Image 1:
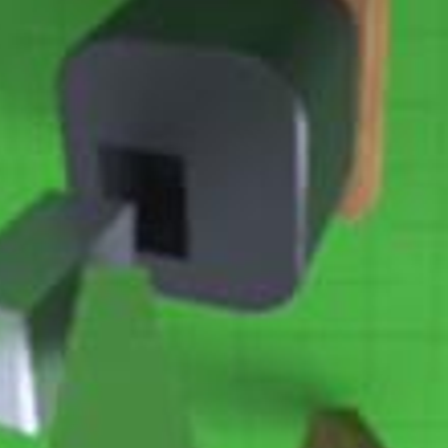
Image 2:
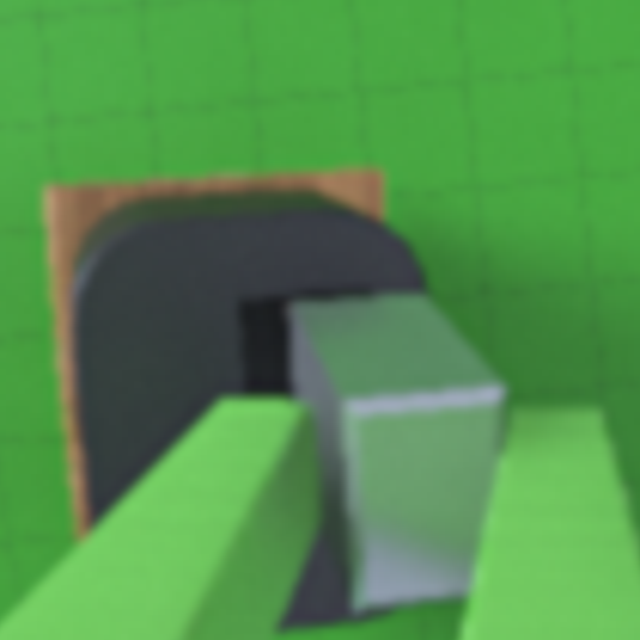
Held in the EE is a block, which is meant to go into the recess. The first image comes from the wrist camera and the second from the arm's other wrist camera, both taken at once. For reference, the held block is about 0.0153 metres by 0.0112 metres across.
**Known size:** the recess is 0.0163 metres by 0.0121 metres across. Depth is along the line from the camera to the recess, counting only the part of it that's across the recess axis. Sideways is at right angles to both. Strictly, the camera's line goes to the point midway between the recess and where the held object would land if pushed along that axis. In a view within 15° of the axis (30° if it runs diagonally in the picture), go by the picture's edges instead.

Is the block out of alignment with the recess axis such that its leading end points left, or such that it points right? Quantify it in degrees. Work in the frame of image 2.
0 degrees
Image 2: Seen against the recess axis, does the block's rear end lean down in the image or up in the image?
down
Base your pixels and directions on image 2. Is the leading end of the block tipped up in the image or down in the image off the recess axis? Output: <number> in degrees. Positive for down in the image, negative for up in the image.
-6
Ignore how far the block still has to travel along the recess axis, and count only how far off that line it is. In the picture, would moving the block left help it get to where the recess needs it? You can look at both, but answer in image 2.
Yes
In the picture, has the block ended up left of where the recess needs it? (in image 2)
No
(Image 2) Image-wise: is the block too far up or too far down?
Too far up
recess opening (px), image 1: (143, 203)
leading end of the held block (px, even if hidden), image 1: (94, 248)
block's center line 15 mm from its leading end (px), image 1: (36, 308)
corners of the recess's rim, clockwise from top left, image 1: (96, 141), (184, 156), (190, 262), (106, 245)
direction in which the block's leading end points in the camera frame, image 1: [0.35, -0.33, 0.88]
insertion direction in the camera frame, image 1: [0.35, -0.43, 0.83]
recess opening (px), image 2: (311, 384)
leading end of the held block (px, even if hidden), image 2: (358, 385)
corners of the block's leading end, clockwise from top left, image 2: (298, 309), (412, 301), (417, 457), (306, 467)
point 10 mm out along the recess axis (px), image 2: (327, 406)
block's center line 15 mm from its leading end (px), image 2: (394, 444)
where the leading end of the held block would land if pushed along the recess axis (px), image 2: (341, 365)
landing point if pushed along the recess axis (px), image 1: (124, 208)
